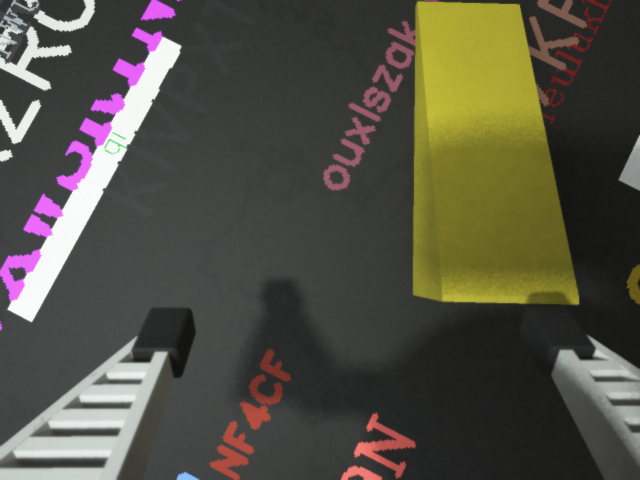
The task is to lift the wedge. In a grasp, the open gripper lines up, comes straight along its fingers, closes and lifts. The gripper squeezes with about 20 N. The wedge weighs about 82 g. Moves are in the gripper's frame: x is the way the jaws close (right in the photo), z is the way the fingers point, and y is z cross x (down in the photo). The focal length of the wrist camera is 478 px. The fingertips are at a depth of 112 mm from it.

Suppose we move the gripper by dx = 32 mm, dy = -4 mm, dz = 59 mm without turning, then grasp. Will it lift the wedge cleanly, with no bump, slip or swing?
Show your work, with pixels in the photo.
Open fingertips: (325, 196) and (552, 195)
Their height above the table: 14 mm
Way in: clear.
The fingers overlap it by 29 mm from their tips.
Width at the pads: 38 mm
Once gripped, the pads press on it head-on.
Weight: about 82 g
Center of mass: (478, 183)
The pads can hold that.
Answer: Yes

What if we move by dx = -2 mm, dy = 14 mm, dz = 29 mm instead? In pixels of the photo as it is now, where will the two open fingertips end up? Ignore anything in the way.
(215, 293) and (470, 292)
